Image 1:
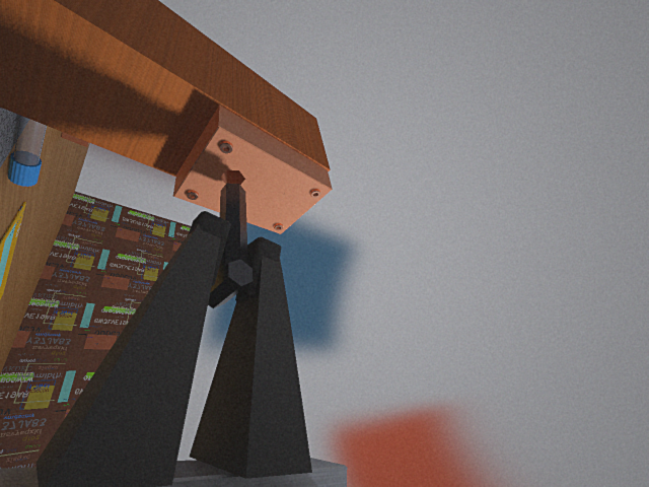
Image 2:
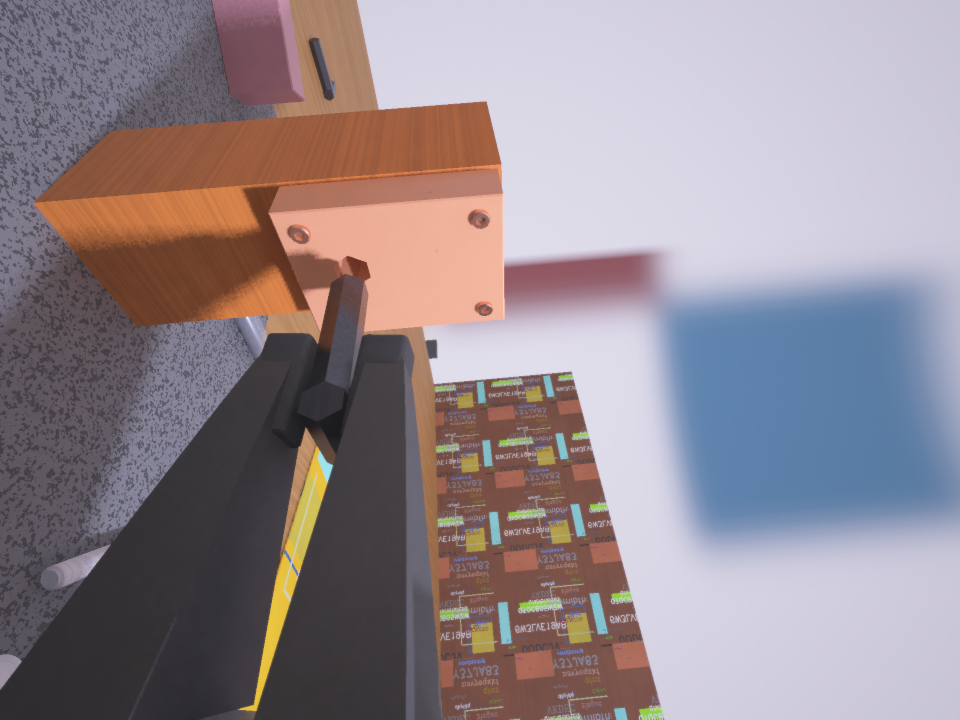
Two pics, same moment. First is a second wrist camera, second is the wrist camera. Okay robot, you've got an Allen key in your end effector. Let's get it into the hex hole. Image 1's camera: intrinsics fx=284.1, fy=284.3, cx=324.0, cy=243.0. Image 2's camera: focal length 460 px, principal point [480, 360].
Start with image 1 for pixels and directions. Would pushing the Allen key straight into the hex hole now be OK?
Yes. It's lined up and straight, so guide it straight in.
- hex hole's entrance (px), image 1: [233, 178]
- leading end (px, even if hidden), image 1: [233, 190]
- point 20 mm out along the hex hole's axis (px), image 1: [233, 218]
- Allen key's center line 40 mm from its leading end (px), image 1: [233, 285]
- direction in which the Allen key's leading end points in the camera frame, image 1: [-0.17, -0.83, 0.54]
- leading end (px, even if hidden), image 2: [350, 287]
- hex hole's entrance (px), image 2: [352, 271]
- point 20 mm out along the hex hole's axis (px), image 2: [343, 326]
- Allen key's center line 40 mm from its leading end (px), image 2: [327, 424]
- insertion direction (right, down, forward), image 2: [-0.08, -0.74, 0.66]
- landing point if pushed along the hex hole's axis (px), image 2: [353, 271]
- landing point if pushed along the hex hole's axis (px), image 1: [233, 178]
